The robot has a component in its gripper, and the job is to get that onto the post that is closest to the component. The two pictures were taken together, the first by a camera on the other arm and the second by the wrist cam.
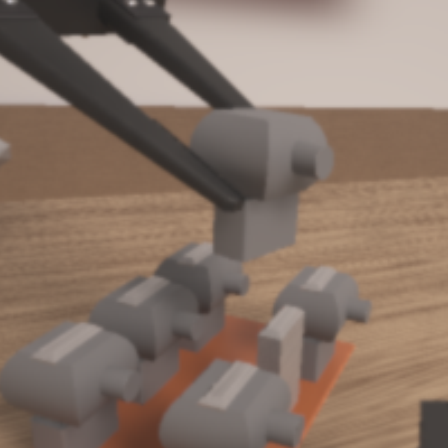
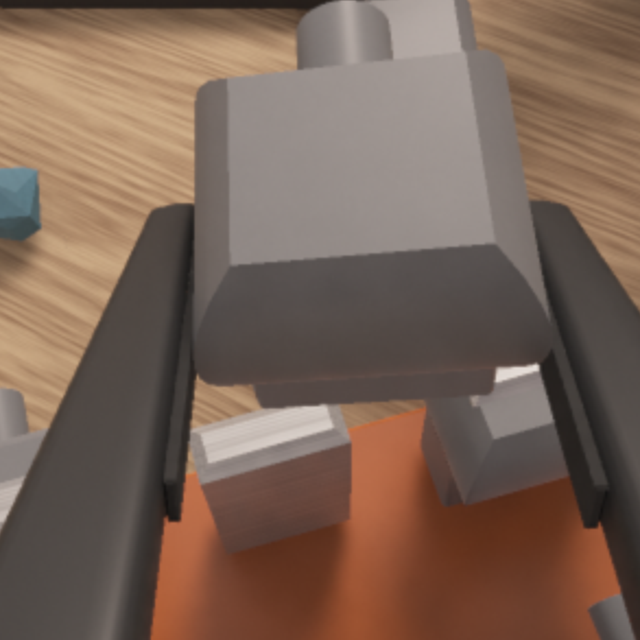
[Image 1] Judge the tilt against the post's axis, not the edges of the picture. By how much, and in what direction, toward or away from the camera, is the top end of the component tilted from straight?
3° away from the camera
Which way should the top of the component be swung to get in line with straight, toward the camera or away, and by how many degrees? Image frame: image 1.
Toward the camera, 3°
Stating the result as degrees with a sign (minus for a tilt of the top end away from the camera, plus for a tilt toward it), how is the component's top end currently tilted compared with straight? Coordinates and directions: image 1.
-3°
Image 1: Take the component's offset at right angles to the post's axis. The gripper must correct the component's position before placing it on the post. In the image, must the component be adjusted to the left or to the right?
To the right
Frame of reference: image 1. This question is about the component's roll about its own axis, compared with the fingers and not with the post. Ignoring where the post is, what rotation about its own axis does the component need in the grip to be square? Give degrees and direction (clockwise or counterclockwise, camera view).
2° clockwise
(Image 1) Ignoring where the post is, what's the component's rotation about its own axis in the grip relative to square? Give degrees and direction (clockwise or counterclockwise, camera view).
2° counterclockwise
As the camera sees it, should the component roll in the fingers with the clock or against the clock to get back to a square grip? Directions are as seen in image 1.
with the clock
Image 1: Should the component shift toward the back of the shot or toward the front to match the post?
Toward the back
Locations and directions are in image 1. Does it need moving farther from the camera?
Yes.
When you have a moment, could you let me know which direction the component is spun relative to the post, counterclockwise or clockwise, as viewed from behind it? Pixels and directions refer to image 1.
Clockwise
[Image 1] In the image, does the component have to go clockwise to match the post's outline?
No.
